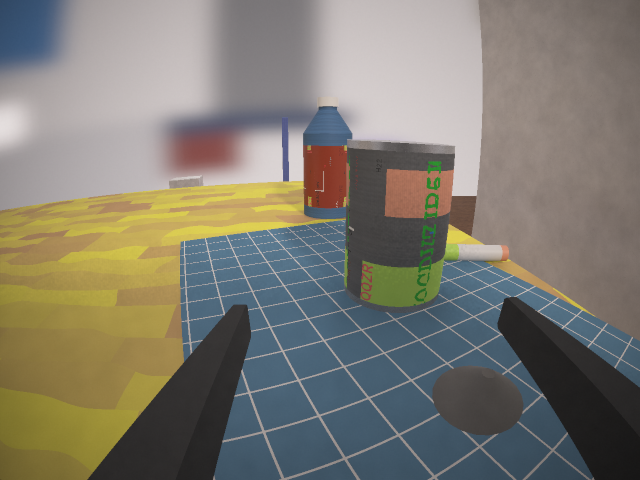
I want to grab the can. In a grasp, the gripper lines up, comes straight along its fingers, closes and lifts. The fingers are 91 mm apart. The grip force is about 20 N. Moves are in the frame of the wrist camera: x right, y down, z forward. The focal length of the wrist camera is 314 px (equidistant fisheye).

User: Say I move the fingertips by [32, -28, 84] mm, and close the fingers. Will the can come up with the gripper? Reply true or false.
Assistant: false
